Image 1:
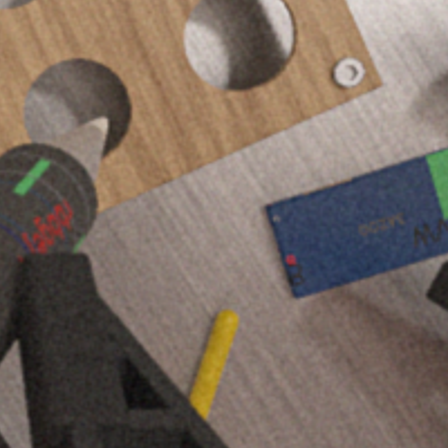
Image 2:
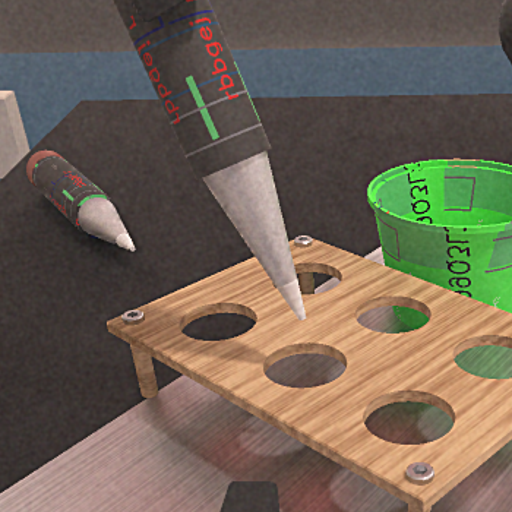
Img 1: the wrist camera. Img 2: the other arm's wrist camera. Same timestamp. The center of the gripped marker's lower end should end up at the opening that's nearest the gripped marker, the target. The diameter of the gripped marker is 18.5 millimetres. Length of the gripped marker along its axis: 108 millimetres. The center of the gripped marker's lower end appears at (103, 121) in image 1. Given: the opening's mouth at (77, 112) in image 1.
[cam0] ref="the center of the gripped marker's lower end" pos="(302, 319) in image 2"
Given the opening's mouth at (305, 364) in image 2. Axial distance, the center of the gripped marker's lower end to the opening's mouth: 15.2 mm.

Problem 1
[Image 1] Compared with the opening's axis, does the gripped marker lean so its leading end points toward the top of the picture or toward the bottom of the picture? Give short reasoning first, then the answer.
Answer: Leading end at (103, 121)
50 mm back along its center line: (17, 225)
If it were straight, that would be at (144, 150)
The difference has a component of 81.8 px toward the bottom of the picture
At about 6.82 px/mm, that's 81.8 / 6.82 = 12.0 mm
Its tail end leans asin(12.0 / 50) = 14° that way, so its leading end points toward the top of the picture
So: up

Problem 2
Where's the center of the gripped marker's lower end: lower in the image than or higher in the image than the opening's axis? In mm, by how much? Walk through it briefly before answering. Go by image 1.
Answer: Leading end at (103, 121), opening at (77, 112)
Gap along the axis ≈ 15.2 mm
Pushed straight in, it lands at (94, 115)
Its miss has a component of 3.3 px toward the bottom of the picture
Scale that way ≈ 4.96 px/mm
Offset = 3.3 / 4.96 = 0.7 mm
So: 0.7 mm lower

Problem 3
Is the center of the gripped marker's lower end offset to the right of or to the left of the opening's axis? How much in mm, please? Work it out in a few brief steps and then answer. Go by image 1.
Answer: Leading end at (103, 121), opening at (77, 112)
Gap along the axis ≈ 15.2 mm
Pushed straight in, it lands at (94, 115)
Its miss has a component of 16.7 px to the right
Scale that way ≈ 5.03 px/mm
Offset = 16.7 / 5.03 = 3.3 mm
So: 3.3 mm right

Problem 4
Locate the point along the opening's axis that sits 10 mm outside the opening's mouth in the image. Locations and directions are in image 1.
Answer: (82, 116)

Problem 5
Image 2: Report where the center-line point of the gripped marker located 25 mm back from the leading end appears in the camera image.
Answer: (259, 221)

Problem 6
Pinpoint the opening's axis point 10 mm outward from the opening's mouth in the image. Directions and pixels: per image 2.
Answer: (302, 330)

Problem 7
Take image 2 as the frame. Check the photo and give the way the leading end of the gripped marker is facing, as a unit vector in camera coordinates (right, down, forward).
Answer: [0.37, 0.86, 0.36]

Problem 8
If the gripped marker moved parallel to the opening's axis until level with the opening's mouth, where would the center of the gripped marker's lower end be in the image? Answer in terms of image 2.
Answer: (306, 371)
